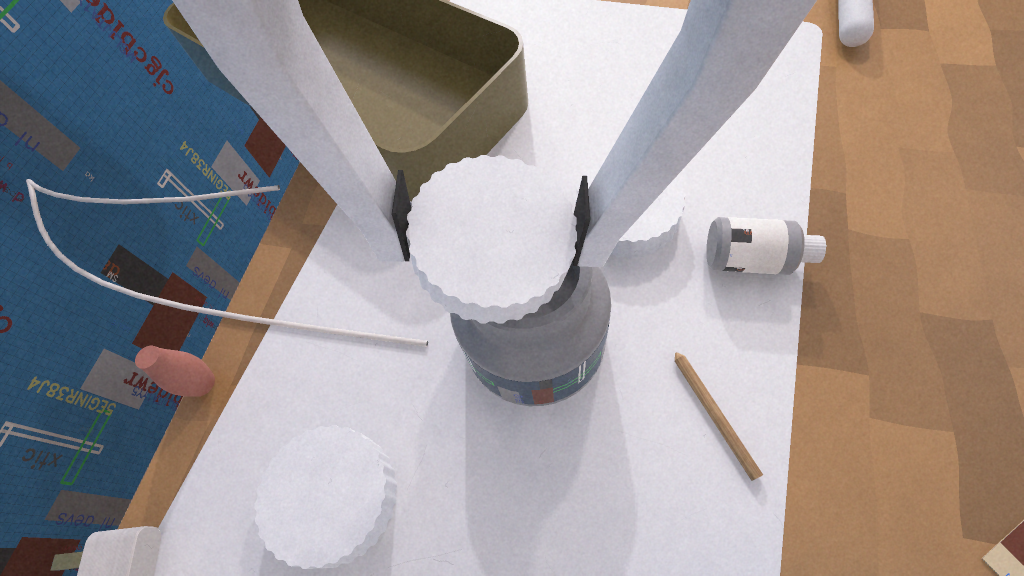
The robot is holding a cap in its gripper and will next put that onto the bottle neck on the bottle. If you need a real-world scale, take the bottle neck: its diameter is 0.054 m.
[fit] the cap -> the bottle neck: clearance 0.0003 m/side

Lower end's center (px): (490, 248)
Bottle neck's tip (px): (524, 268)
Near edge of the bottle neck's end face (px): (536, 327)
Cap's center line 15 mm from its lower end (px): (493, 229)
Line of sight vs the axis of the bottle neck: 30°
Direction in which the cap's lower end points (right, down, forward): [-0.09, 0.37, 0.92]
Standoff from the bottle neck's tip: 16.3 mm
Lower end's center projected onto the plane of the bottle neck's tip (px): (496, 269)
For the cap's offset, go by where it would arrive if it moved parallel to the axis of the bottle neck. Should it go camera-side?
Yes.
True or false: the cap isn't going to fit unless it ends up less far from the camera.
True
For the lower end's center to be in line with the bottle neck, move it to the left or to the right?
Right
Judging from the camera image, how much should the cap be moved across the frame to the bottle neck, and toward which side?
11.1 mm toward the right
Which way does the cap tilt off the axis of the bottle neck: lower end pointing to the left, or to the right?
Left
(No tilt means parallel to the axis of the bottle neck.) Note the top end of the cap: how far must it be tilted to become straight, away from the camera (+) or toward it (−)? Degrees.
8°
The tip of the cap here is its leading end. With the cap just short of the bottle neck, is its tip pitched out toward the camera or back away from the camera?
Back away from the camera
